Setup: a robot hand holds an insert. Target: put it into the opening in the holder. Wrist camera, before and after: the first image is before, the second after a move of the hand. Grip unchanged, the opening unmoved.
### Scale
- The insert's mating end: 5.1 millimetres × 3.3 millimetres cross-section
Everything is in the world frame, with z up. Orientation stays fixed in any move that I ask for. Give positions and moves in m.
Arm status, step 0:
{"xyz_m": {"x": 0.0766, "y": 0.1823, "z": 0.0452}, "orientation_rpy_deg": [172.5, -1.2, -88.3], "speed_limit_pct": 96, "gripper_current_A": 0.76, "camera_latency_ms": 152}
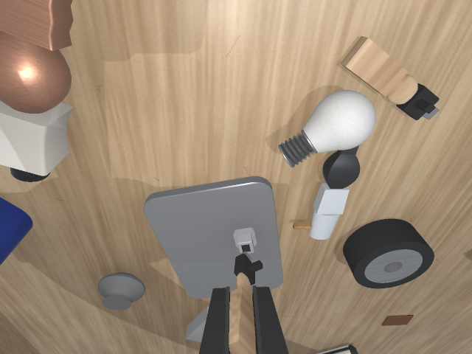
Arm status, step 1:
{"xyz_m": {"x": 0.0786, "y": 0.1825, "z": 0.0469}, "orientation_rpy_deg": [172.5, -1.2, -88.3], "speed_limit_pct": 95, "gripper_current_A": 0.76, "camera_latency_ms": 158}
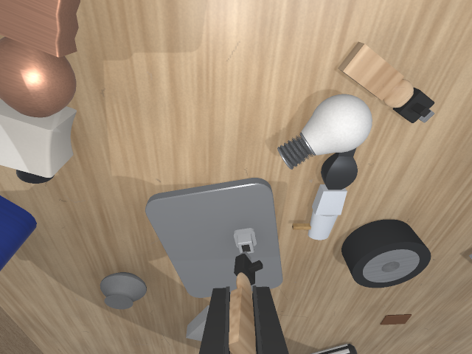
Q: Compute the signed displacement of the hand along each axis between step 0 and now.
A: {"x": 0.0020, "y": 0.0002, "z": 0.0017}
